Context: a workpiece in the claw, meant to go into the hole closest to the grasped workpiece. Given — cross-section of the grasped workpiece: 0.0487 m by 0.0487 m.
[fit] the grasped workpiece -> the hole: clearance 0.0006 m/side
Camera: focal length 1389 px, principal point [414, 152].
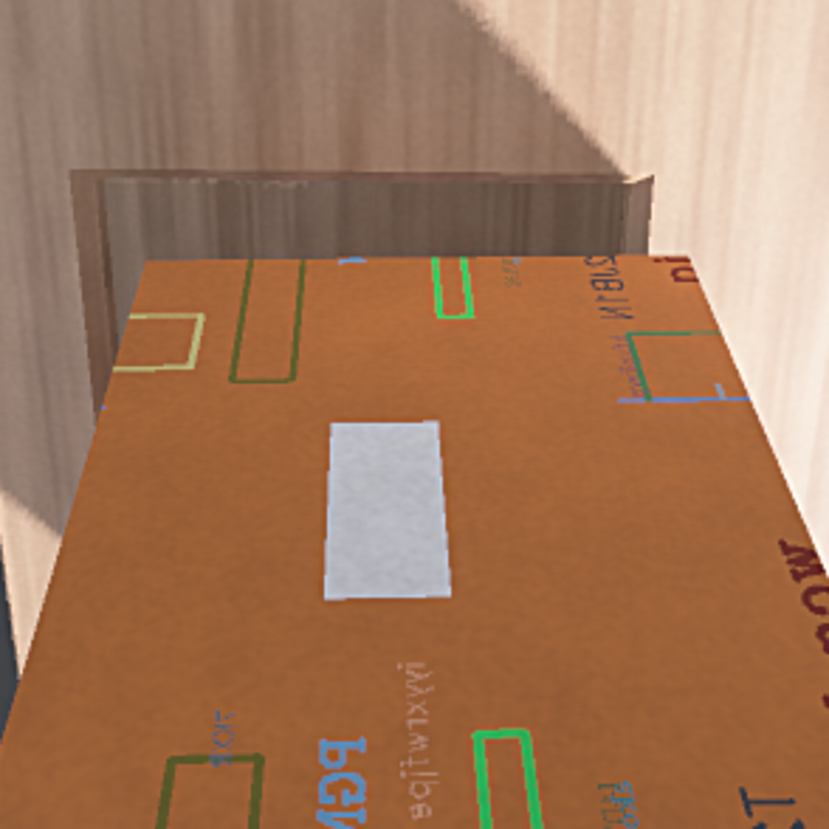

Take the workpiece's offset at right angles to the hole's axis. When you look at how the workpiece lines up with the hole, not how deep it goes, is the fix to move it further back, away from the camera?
No
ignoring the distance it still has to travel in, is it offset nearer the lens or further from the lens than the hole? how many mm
further from the lens, 3.4 mm
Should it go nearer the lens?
Yes
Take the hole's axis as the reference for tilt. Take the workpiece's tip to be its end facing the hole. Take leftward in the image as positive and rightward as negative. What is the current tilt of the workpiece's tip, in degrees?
2.5°
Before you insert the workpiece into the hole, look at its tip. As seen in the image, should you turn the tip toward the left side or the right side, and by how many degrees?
The right side, 2.5 degrees
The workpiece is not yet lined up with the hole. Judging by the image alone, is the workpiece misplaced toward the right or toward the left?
Toward the right
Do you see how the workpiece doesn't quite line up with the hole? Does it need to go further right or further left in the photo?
It needs to go further left.
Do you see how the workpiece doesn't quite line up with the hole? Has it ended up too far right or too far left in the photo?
It's ended up too far right.
